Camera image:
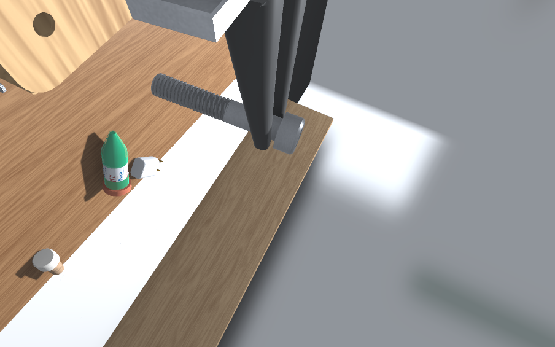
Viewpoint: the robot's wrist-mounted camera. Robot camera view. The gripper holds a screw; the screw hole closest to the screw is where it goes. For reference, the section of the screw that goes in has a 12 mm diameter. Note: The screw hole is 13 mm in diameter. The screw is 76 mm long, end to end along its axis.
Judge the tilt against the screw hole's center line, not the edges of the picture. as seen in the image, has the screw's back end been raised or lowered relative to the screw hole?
it's been raised.
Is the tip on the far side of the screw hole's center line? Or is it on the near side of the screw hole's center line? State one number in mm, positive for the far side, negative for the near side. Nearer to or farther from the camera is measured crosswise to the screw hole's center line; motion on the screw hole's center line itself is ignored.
-1
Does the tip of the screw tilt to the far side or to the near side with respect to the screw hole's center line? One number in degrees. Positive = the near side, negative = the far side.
+5
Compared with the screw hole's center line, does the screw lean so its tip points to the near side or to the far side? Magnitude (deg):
Near side, 5°
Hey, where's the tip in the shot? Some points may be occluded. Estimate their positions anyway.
(157, 84)
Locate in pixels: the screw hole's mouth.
(44, 25)
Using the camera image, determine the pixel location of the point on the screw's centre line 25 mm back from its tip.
(202, 101)
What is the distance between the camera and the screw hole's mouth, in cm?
23.1 cm
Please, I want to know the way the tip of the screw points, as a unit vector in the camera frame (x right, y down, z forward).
[-0.93, -0.36, 0.09]
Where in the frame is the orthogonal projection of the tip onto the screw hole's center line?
(161, 75)
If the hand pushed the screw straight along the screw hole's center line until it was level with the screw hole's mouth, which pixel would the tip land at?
(40, 33)
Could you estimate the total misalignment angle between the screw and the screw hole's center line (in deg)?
6°
